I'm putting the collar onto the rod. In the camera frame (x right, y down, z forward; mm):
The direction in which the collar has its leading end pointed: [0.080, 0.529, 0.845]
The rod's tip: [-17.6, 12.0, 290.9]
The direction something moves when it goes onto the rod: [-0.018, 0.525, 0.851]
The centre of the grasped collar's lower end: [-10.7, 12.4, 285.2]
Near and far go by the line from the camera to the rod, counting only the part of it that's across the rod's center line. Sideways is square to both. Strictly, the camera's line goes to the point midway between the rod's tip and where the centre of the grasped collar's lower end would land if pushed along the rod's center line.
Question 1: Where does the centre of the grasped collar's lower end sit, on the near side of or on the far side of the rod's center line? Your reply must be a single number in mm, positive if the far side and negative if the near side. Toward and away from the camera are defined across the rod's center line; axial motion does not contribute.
-3.7

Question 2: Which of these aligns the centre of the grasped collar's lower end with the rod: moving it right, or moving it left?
Left

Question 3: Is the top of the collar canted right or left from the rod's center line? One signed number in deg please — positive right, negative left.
-6

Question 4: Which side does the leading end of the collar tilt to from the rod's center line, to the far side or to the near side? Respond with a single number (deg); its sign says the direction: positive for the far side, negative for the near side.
-1
